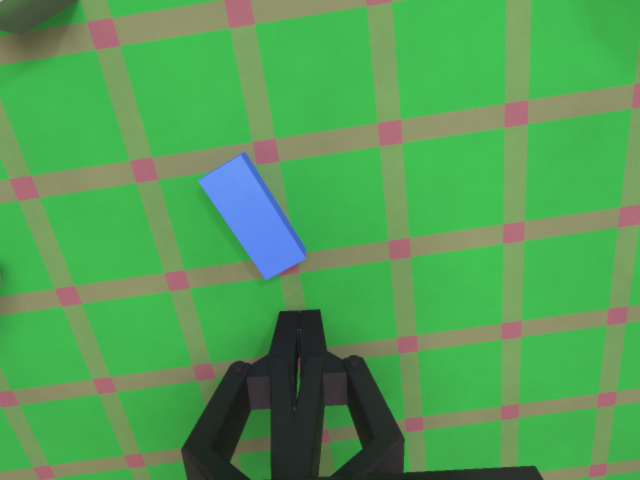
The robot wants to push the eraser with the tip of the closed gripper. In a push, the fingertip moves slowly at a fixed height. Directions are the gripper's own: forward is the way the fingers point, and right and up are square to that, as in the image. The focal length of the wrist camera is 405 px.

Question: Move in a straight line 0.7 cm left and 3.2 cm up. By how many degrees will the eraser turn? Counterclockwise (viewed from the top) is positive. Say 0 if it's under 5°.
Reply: 0

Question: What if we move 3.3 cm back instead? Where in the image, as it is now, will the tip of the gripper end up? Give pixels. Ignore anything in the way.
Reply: (298, 367)
